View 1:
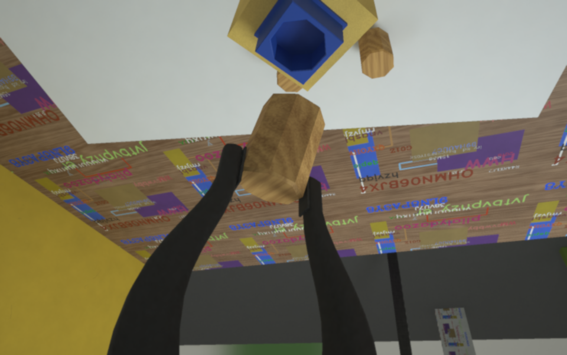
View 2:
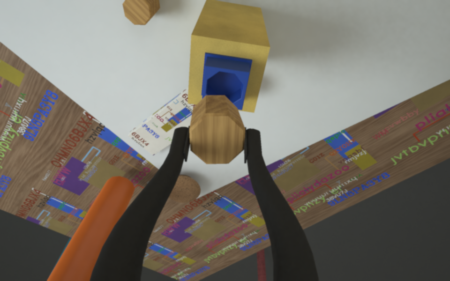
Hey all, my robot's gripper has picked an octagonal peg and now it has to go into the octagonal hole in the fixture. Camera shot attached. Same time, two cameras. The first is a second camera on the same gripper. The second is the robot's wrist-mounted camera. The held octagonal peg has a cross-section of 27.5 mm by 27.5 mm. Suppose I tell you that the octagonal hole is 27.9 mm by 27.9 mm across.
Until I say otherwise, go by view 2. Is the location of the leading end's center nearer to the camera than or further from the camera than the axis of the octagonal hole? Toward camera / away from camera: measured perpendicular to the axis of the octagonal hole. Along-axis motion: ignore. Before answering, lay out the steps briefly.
View 2: leading end at [215, 116], octagonal hole at [224, 89]
View 1: leading end at [294, 113], octagonal hole at [298, 47]
Let g be the gap along the axis, d the offset away from view 2's camera, and s the offset to the right in view 2
s ≈ -4.3 mm
In view 2 it looks 17.2 mm out along the axis: 0.48 g + 0.88 d + 0.02 s = 17.2
In view 1 it looks 28.1 mm out along the axis: 0.49 g - 0.74 d - 0.46 s = 28.1
Solving: g = 45.5 mm, d = -5.2 mm
=> Nearer
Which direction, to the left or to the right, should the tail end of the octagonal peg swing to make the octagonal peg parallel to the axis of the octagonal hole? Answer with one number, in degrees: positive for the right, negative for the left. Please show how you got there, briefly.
Leading end at [215, 116]
30 mm back along its center line: [216, 133]
If it were straight, that would be at [211, 147]
The difference has a component of 4.1 px to the right
At about 1.86 px/mm, that's 4.1 / 1.86 = 2.2 mm
Its tail end leans asin(2.2 / 30) = 4° that way, so its leading end points to the left
=> -4
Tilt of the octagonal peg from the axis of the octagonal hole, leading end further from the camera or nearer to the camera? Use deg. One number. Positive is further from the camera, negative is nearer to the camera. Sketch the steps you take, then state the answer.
If it were straight, the octagonal peg would be seen about 34° from end-on
It's seen about 17° from end-on
Its tail end leans 34 - 17 = 17° nearer to the camera, so its leading end points further from the camera
=> +17
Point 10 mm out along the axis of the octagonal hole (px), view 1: [297, 57]
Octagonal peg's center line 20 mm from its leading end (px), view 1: [281, 148]
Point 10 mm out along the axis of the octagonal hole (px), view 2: [223, 95]
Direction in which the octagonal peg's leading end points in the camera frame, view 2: [-0.07, -0.39, 0.92]
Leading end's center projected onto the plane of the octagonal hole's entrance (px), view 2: [219, 82]
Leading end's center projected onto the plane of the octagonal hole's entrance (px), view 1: [299, 58]
